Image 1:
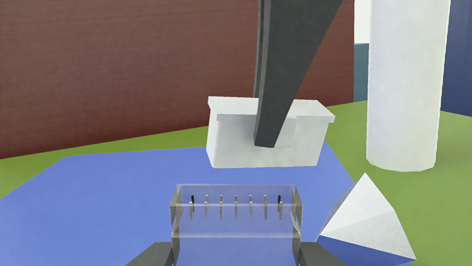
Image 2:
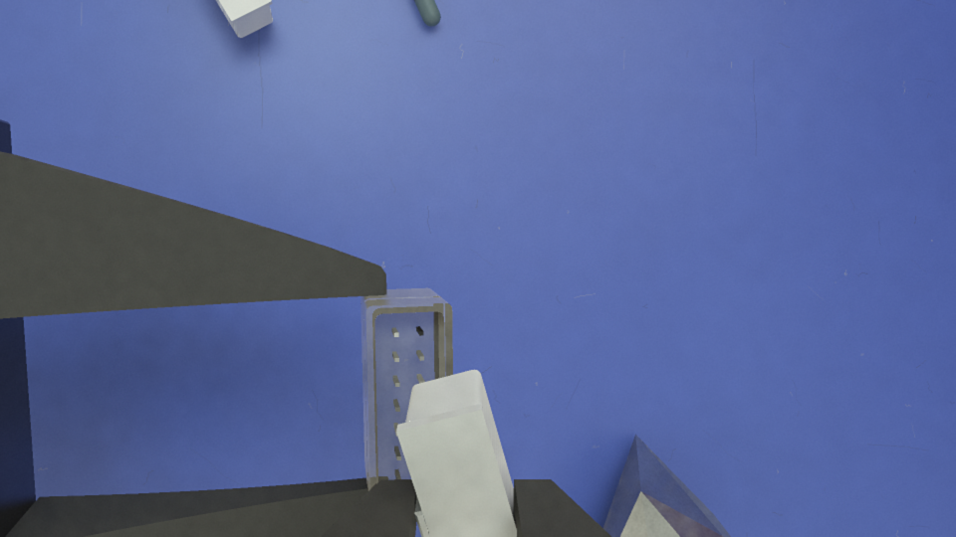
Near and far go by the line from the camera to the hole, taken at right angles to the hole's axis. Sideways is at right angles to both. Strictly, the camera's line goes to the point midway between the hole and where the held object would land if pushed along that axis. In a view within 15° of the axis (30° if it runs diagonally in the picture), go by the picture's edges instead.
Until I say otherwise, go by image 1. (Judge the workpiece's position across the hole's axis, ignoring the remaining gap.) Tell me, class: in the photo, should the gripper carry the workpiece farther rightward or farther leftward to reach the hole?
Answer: It should carry it farther leftward.
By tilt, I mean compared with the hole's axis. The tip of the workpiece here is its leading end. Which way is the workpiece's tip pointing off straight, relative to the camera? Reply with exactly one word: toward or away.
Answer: away
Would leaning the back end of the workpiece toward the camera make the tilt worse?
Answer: Yes
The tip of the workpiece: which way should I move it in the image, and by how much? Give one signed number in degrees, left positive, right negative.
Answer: -8°
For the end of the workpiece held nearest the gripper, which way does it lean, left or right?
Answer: right
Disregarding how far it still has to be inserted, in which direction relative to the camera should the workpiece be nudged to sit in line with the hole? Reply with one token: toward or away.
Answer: toward
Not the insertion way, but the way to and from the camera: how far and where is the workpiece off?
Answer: 8.9 mm too far from the camera
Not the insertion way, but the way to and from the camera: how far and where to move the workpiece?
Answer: 8.9 mm closer to the camera
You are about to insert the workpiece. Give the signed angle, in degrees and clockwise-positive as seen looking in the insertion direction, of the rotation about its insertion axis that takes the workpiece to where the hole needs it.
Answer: +15°
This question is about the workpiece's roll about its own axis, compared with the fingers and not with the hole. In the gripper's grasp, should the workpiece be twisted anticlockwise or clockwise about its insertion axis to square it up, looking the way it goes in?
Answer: Clockwise
